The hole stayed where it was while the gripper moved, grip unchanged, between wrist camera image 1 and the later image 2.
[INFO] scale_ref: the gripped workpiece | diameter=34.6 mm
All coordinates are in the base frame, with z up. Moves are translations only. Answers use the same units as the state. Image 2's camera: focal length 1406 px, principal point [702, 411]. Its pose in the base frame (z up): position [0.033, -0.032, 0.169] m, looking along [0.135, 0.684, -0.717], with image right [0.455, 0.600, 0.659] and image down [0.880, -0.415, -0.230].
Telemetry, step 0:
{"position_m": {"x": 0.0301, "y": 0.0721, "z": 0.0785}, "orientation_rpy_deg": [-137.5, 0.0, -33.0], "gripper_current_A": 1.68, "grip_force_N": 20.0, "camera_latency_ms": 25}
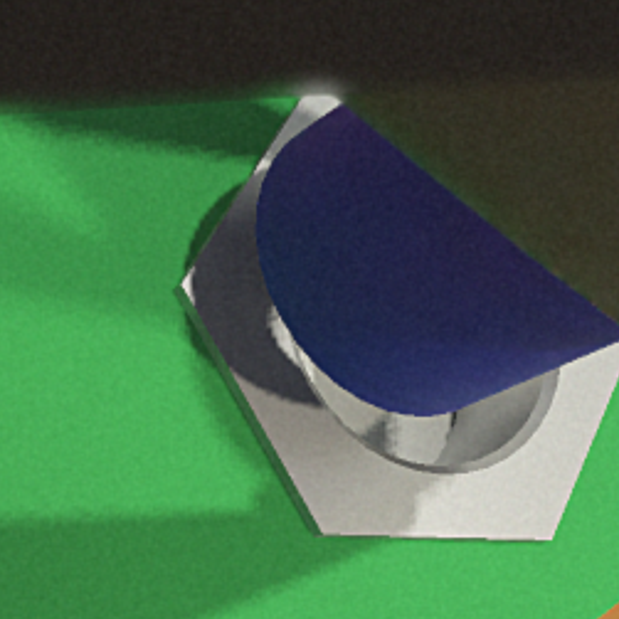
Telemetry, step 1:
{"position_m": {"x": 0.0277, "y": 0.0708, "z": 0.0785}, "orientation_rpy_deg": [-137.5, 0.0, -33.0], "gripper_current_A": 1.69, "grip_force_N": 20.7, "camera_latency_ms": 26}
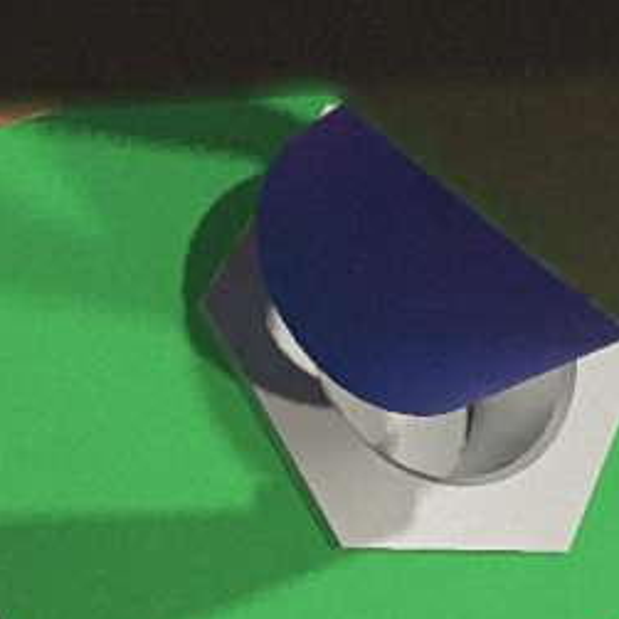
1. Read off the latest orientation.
[-137.5, 0.0, -33.0]

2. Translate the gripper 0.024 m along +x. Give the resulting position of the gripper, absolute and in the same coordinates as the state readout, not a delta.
{"x": 0.0517, "y": 0.0708, "z": 0.0785}

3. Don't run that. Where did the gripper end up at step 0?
{"x": 0.0301, "y": 0.0721, "z": 0.0785}
